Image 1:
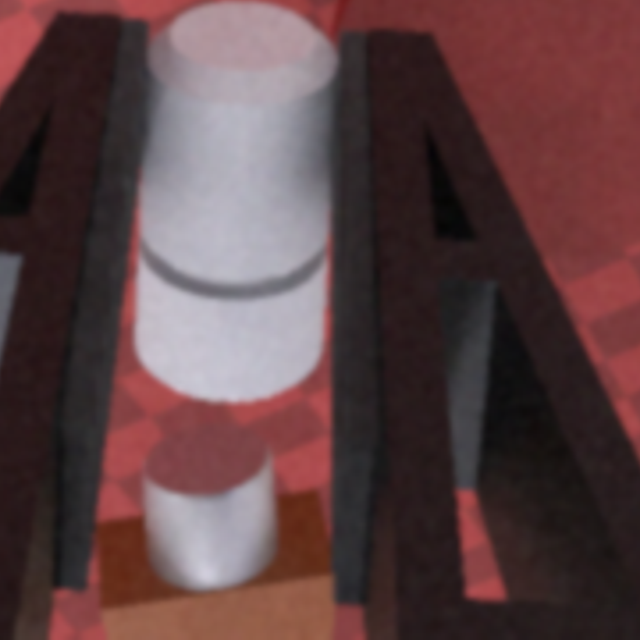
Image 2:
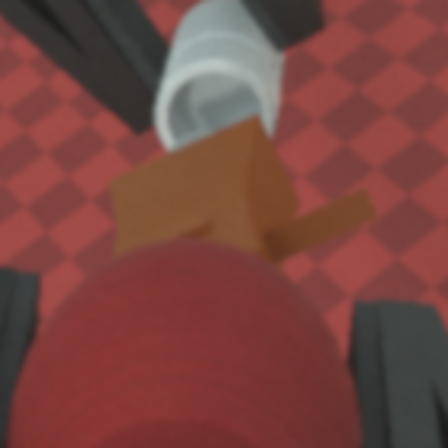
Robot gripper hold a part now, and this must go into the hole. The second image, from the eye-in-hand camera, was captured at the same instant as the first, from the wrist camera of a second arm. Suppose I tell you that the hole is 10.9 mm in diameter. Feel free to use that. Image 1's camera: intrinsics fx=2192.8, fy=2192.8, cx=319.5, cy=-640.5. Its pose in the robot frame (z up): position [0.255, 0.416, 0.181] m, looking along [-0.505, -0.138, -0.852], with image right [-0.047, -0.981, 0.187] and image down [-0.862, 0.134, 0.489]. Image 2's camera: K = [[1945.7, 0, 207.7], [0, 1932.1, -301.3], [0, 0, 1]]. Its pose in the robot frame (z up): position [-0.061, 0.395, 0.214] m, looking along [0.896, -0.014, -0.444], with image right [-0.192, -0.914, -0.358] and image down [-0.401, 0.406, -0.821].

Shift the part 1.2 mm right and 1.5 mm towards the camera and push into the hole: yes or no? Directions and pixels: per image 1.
No. Swing the part's rear end 7° left and 5° away from the camera, pivoting on its tip. Then make that move, and push it straight in.
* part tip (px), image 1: [206, 458]
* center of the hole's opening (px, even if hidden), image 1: [228, 344]
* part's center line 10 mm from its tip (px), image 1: [216, 586]
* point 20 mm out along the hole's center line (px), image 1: [217, 589]
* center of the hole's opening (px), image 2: [215, 118]
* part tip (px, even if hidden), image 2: [206, 172]
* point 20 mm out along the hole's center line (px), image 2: [201, 194]
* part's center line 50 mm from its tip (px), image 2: [191, 348]
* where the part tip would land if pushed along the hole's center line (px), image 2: [213, 134]
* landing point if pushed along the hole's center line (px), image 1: [212, 331]
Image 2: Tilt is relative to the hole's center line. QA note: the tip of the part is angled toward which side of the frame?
Left
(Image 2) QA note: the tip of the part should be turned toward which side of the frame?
Right
